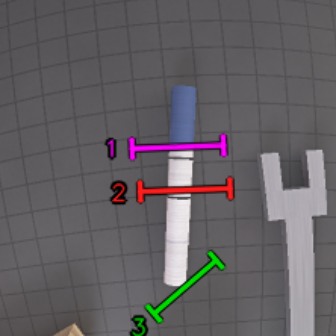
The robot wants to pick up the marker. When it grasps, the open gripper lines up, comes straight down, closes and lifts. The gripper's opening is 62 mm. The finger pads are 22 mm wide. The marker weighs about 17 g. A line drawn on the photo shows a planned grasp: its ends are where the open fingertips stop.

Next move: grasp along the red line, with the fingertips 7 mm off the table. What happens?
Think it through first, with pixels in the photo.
Open fingertips: (140, 191) and (230, 188)
Way in: clear.
The fingers overlap it by 9 mm from their tips.
Width at the pads: 16 mm
Once gripped, the pads press on it head-on.
Weight: about 17 g
Center of mass: (179, 186), 2 mm horizontally from the middle of where it's gripped
The pads can hold that.
Answer: It's held firmly, and lifts cleanly.
